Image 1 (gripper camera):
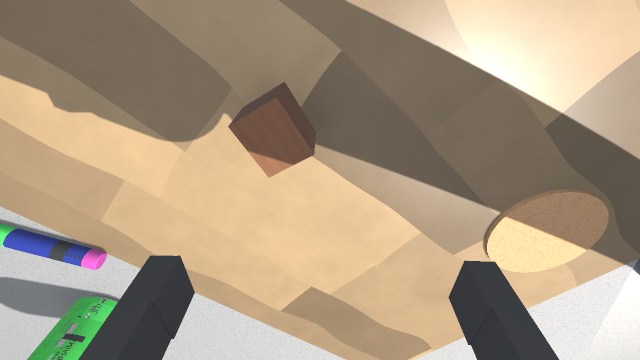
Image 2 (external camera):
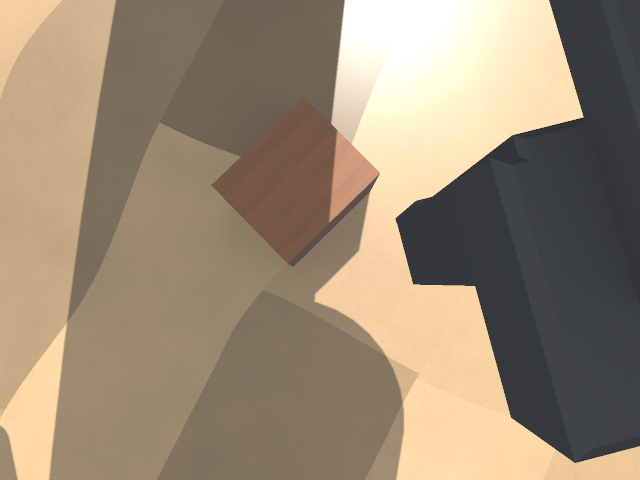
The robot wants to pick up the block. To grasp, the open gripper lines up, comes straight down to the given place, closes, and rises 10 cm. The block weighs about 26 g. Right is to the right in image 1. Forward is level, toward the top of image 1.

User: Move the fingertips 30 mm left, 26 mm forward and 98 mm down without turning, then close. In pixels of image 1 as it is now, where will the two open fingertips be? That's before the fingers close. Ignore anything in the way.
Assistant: (195, 123) and (359, 125)

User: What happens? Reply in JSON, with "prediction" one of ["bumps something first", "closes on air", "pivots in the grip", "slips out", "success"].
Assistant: {"prediction": "success"}

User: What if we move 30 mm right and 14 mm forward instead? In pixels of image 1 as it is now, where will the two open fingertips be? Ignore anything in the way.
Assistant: (258, 252) and (547, 257)

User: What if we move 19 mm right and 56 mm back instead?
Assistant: (253, 346) and (463, 350)

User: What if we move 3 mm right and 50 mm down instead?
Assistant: (231, 199) and (425, 202)

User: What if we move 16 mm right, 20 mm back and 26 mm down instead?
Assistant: (250, 257) and (456, 261)

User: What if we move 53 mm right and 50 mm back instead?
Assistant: (320, 341) and (536, 345)

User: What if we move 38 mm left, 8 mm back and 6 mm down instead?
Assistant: (111, 274) and (357, 278)

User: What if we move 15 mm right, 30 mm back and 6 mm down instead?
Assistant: (240, 306) and (465, 310)
